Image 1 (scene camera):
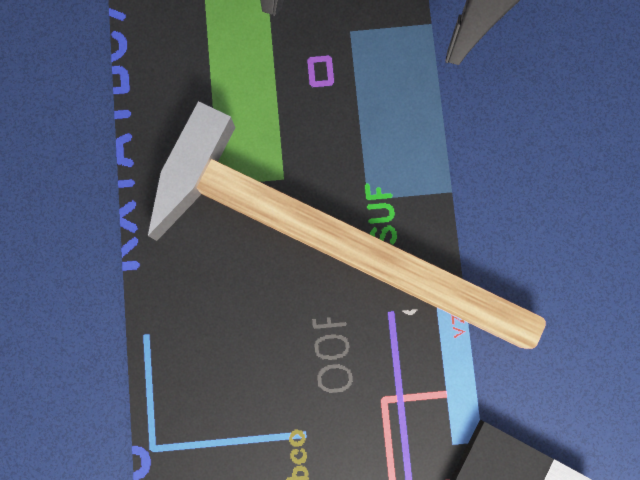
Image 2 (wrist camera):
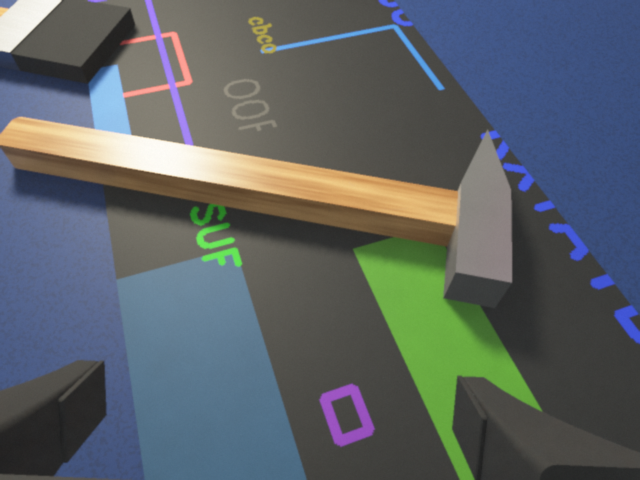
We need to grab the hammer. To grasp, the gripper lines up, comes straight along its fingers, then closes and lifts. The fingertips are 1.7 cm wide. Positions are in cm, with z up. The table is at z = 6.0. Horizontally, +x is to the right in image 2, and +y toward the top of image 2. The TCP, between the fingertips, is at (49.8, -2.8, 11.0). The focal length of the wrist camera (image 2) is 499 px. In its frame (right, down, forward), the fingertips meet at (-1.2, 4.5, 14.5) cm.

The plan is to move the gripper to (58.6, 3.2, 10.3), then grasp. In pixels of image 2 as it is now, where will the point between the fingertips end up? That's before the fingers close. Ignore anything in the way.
(524, 241)

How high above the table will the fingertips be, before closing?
4.3 cm

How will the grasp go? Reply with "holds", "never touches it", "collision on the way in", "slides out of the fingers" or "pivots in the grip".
never touches it
